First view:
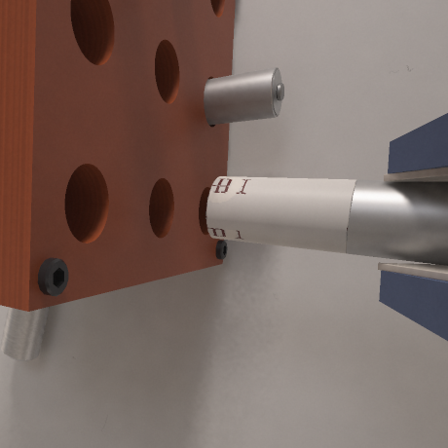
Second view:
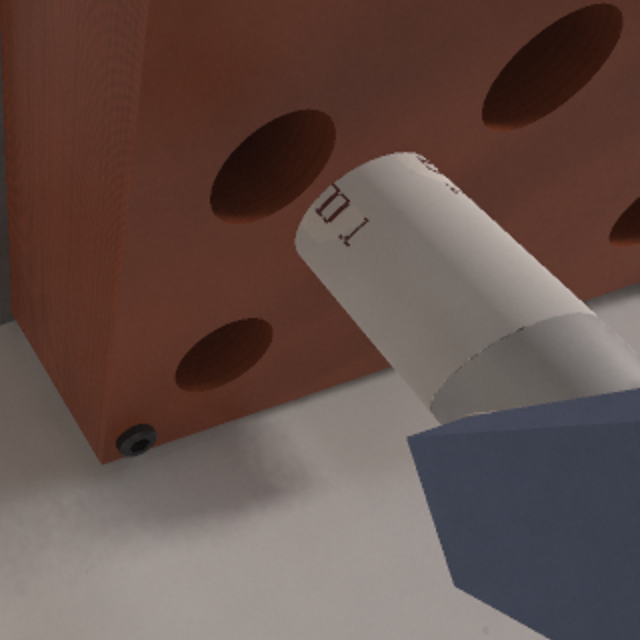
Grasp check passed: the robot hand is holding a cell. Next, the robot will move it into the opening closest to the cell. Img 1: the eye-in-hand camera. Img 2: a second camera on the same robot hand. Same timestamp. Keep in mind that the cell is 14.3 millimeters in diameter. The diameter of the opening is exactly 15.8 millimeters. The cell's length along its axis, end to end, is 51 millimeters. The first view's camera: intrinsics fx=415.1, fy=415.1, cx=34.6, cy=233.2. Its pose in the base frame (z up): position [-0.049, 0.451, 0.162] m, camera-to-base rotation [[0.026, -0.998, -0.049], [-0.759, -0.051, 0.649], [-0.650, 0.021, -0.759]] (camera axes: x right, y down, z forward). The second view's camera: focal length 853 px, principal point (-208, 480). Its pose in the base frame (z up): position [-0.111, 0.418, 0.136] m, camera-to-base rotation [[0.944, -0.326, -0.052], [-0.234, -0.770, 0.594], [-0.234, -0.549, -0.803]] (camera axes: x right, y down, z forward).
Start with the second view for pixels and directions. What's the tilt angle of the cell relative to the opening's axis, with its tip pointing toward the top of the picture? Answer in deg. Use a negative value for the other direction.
+3
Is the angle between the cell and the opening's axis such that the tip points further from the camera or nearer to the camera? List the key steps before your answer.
If it were straight, the cell would be seen about 57° from end-on
It's seen about 54° from end-on
Its rear end leans 57 - 54 = 3° nearer to the camera, so its tip points further from the camera
Answer: Further
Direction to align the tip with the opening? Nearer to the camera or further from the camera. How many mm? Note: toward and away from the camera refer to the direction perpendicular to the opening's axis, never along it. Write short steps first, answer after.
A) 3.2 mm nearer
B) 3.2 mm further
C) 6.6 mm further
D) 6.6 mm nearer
The second view: tip at (360, 209), opening at (272, 170)
The first view: tip at (216, 207), opening at (162, 208)
Let g be the gap along the axis, d the offset away from the second view's camera, and s the offset downward in the second view
s ≈ -3.1 mm
In the second view it looks 9.7 mm out along the axis: 0.79 g + 0.62 d + 0.01 s = 9.7
In the first view it looks -0.4 mm across the axis (down is positive): -0.63 d + 0.78 s = -0.4
Solving: g = 14.8 mm, d = -3.2 mm
Answer: B
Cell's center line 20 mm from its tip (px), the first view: (319, 214)
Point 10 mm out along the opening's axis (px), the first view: (200, 208)
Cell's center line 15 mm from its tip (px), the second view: (445, 299)
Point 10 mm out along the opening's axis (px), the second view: (319, 216)
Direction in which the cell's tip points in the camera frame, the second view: [-0.17, -0.79, 0.59]
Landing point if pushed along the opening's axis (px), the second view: (282, 137)
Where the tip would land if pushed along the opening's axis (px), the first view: (154, 206)
